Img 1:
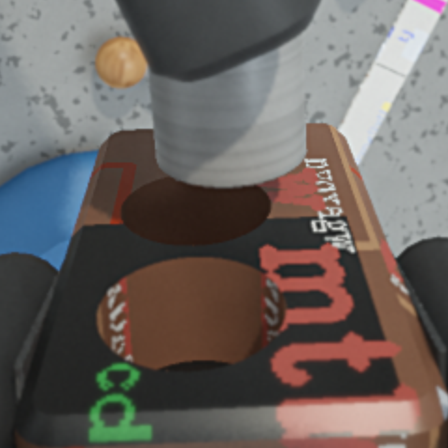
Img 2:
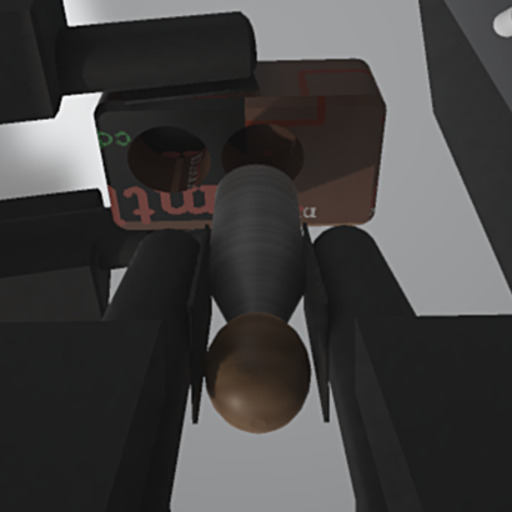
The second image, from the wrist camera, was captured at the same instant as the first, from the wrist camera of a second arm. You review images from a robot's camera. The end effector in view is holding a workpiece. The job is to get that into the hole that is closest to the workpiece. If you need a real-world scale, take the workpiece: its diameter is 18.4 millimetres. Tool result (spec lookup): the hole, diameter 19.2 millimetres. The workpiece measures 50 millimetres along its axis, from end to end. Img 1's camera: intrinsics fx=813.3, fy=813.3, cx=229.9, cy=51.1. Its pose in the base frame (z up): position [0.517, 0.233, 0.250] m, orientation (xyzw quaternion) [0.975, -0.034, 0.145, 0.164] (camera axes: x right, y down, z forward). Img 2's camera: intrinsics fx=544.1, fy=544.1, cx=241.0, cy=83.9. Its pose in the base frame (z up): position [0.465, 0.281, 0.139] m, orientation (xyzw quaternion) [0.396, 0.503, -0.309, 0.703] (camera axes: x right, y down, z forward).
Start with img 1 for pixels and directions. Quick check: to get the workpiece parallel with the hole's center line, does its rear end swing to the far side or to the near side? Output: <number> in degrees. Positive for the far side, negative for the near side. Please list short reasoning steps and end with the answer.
Leading end at [231, 154]
10 mm back along its center line: [226, 77]
If it were straight, that would be at [229, 77]
The difference has a component of 0.4 px to the near side
At about 2.79 px/mm, that's 0.4 / 2.79 = 0.1 mm
Its rear end leans asin(0.1 / 10) = 1° that way, so its leading end points to the far side
So: +1

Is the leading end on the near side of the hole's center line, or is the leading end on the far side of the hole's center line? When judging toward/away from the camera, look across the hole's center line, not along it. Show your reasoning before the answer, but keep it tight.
Img 1: leading end at [231, 154], hole at [196, 206]
Img 2: leading end at [256, 197], hole at [262, 158]
Let g be the gap along the axis, d the offset away from img 1's camera, and s the offset to the right in img 1
s ≈ 4.7 mm
In img 1 it looks 5.9 mm out along the axis: 0.88 g + 0.47 d - 0.01 s = 5.9
In img 2 it looks -1.8 mm across the axis (right is positive): 1.0 d - 0.01 s = -1.8
Solving: g = 7.7 mm, d = -1.8 mm
So: near side

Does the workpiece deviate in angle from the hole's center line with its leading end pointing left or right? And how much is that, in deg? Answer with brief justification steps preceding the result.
Leading end at [231, 154]
10 mm back along its center line: [226, 77]
If it were straight, that would be at [229, 77]
The difference has a component of 2.8 px left
At about 8.43 px/mm, that's 2.8 / 8.43 = 0.3 mm
Its rear end leans asin(0.3 / 10) = 2° that way, so its leading end points right
So: right, 2°
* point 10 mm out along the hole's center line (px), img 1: [192, 133]
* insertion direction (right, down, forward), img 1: [0.03, 0.95, 0.30]
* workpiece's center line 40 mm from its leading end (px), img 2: [257, 361]
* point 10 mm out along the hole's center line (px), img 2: [264, 187]
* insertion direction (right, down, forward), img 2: [0.01, -0.49, 0.87]
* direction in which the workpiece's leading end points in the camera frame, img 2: [0.02, -0.46, 0.89]
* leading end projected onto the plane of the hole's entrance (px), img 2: [255, 175]
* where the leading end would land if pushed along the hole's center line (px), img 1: [233, 211]

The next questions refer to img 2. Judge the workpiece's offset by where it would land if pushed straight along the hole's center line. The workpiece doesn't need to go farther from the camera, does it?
No, it doesn't.

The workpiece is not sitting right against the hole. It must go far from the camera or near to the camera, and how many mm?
Near to the camera, by 4.7 mm.
